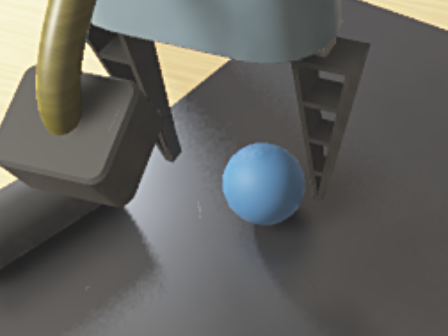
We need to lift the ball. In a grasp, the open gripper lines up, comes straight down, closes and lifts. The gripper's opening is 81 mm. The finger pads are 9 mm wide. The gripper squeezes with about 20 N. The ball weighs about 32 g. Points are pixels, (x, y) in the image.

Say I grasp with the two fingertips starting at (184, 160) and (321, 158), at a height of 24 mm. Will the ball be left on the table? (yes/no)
yes
